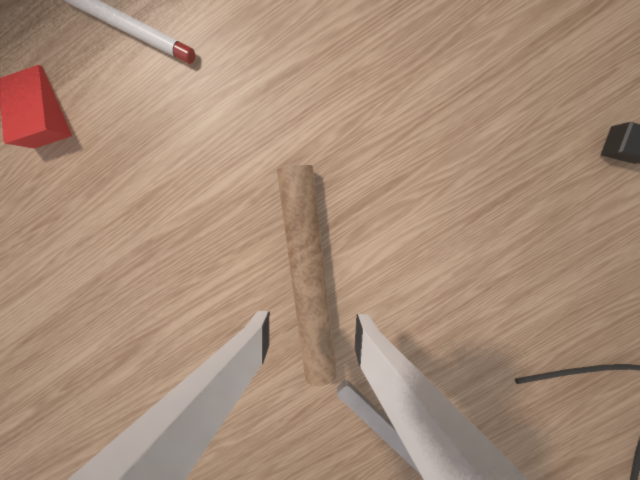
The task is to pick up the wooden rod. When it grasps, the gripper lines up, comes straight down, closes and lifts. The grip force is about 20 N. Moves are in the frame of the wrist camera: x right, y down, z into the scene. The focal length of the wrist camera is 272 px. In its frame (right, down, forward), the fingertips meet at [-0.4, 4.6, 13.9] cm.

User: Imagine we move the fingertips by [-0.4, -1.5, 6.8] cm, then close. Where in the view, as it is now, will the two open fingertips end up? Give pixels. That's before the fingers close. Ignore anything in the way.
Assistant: [281, 280] and [338, 281]

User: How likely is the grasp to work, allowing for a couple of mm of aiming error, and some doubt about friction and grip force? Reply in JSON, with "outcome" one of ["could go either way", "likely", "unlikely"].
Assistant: {"outcome": "could go either way"}
